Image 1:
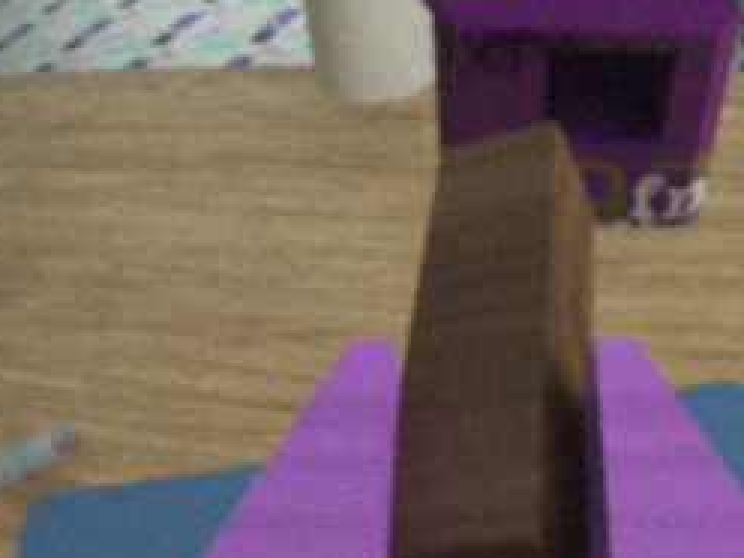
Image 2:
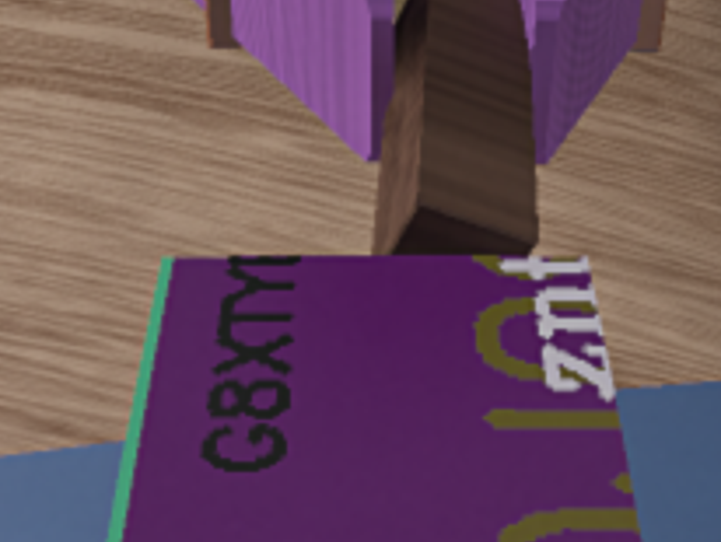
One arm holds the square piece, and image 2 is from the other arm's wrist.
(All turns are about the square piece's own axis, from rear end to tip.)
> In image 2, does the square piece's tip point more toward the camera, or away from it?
Toward
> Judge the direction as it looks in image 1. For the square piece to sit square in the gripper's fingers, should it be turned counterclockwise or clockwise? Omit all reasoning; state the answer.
Clockwise
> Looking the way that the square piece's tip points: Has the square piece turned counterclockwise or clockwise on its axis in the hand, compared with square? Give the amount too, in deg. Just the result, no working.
Counterclockwise, 21°
